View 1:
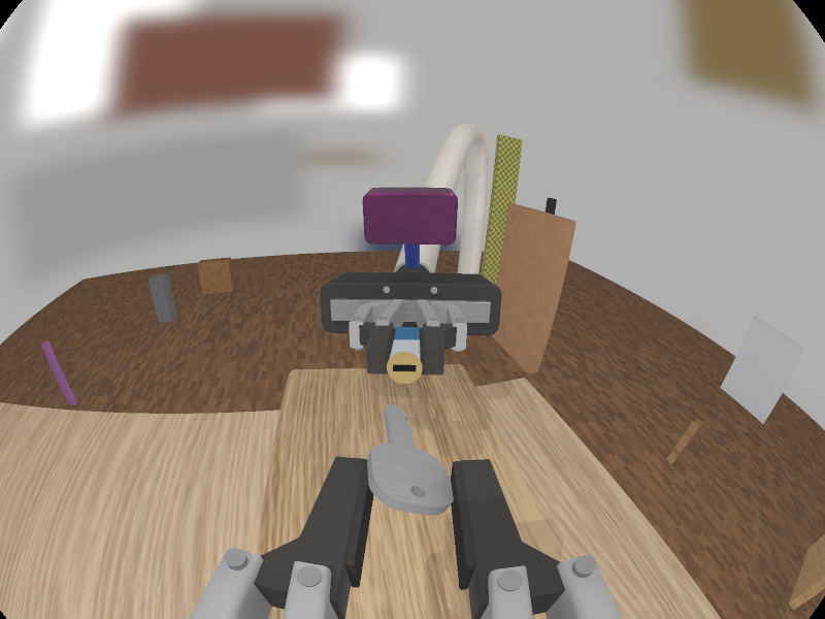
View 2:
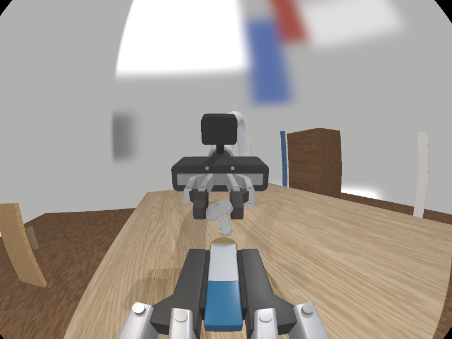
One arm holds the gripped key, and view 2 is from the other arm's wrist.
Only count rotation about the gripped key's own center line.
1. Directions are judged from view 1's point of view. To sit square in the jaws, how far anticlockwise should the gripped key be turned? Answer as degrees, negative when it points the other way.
24
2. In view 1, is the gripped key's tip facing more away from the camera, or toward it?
Away
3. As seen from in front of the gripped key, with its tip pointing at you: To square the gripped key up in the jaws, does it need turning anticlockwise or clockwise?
Clockwise
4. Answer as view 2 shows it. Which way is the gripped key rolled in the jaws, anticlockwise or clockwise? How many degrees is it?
Anticlockwise, 24 degrees
